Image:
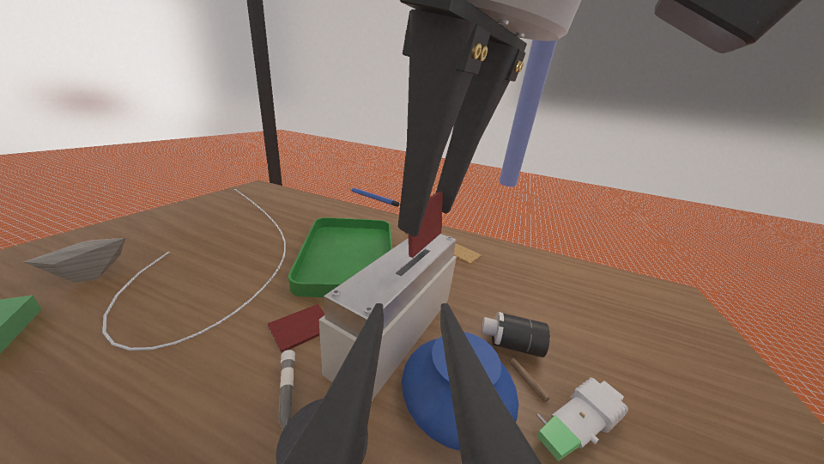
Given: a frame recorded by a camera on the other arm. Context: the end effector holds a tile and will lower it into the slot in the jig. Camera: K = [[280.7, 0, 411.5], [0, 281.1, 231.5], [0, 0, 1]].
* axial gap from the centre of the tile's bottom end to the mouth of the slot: 18.0 mm
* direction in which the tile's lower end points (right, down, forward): [0.03, 0.90, 0.44]

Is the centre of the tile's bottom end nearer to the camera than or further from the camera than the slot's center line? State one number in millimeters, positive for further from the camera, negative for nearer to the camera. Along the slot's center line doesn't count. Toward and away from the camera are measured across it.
-1.5
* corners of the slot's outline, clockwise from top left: (394, 273), (424, 248), (430, 250), (401, 275)
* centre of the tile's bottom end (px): (426, 244)
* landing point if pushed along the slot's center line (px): (423, 263)
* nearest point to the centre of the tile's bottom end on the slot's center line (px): (416, 241)

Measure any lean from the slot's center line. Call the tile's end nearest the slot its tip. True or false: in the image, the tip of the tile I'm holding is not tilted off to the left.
True

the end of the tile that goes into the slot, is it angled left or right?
right
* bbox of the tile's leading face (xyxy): [408, 232, 441, 258]
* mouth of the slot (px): (414, 260)
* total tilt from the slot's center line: 7.5°
